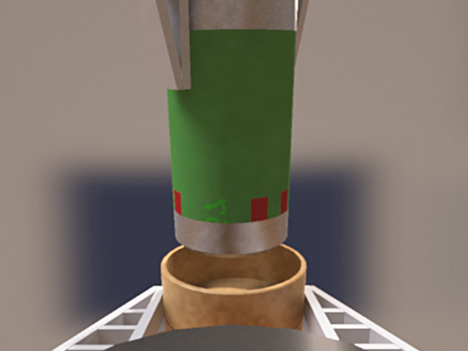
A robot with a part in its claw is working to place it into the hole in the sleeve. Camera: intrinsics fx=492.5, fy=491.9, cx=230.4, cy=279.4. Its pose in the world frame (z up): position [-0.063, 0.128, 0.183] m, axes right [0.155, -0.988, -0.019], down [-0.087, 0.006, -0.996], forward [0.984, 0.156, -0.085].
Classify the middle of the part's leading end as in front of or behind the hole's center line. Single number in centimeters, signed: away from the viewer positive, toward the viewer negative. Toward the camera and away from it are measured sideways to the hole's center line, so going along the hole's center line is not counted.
0.35

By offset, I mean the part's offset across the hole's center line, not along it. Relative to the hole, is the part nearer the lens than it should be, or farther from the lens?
Farther

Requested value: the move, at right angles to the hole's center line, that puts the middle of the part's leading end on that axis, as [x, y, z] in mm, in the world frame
[-3.1, -1.2, -1.2]

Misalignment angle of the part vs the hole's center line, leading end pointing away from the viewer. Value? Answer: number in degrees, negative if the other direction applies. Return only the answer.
0

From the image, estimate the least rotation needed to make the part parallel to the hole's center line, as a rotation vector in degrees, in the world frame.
[0, 0, 0]

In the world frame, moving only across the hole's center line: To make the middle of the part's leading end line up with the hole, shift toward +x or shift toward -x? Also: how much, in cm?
-x, 0.31 cm

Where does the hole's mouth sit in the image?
[233, 261]

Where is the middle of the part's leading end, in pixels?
[231, 239]

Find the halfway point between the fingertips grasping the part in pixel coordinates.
[231, 84]

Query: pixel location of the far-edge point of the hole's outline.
[233, 238]

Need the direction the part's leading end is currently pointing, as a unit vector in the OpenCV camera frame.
[0.01, 0.91, 0.42]

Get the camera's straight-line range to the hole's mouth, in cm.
16.6 cm

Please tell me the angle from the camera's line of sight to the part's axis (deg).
70°

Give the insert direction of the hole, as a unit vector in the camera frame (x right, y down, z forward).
[0.01, 0.91, 0.42]

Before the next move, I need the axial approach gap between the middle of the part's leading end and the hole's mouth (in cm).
0.67 cm

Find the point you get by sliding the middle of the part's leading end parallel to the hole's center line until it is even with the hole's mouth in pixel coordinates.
[231, 257]

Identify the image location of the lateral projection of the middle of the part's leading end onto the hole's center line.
[233, 242]

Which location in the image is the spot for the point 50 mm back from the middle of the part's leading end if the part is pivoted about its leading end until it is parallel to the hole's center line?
[230, 79]
